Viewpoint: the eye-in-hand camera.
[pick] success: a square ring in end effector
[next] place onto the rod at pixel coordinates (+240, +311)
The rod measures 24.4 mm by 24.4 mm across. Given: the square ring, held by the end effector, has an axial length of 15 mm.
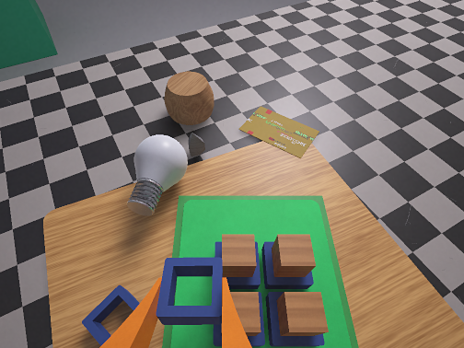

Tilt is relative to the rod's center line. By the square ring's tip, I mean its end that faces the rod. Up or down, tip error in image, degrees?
Down 9.7°
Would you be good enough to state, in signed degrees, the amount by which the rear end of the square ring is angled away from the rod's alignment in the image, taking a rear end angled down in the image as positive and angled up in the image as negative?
-9.7°
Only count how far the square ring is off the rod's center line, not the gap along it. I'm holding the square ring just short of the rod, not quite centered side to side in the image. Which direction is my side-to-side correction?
Rightward.
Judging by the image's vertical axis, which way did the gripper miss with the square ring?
Up
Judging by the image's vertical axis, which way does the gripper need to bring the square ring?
Down
